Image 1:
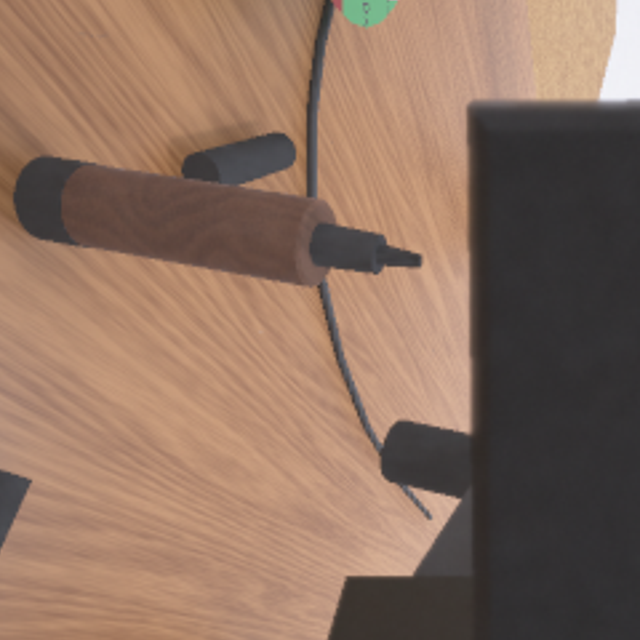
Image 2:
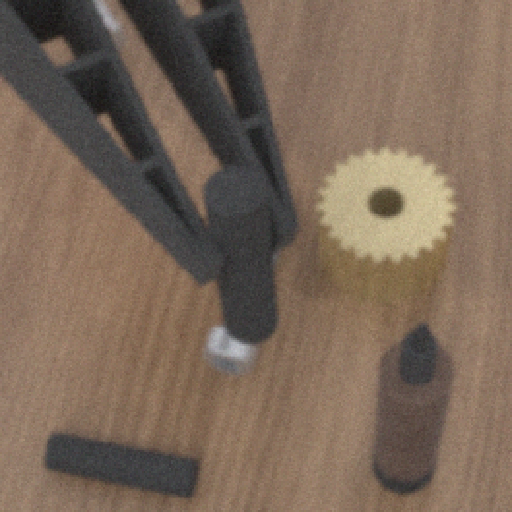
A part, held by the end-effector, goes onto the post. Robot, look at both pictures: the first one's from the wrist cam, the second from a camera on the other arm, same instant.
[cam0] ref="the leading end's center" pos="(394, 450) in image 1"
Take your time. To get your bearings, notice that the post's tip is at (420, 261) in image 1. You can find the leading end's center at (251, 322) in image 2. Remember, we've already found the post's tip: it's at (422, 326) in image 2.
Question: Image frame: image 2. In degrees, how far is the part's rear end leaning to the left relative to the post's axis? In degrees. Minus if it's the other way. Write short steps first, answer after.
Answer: Leading end at (251, 322)
30 mm back along its center line: (237, 211)
If it were straight, that would be at (236, 228)
The difference has a component of 0.8 px to the left
At about 6.68 px/mm, that's 0.8 / 6.68 = 0.1 mm
Its rear end leans asin(0.1 / 30) = 0° that way
Final answer: 0

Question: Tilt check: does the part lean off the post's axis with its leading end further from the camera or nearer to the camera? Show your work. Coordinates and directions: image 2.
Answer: Leading end at (251, 322)
30 mm back along its center line: (237, 211)
If it were straight, that would be at (236, 228)
The difference has a component of 17.9 px further from the camera
At about 5.6 px/mm, that's 17.9 / 5.6 = 3.2 mm
Its rear end leans asin(3.2 / 30) = 6° that way, so its leading end points nearer to the camera
Final answer: Nearer
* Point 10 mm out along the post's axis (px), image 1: (482, 271)
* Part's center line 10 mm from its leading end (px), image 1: (455, 463)
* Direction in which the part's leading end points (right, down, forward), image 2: [0.02, 0.68, 0.73]
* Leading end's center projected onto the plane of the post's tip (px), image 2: (252, 330)
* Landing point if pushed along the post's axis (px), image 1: (375, 445)

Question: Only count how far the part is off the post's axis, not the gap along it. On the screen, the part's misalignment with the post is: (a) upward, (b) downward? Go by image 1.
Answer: (b) downward

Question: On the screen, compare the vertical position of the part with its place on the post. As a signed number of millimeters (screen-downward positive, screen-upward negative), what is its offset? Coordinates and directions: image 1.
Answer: +29.2 mm
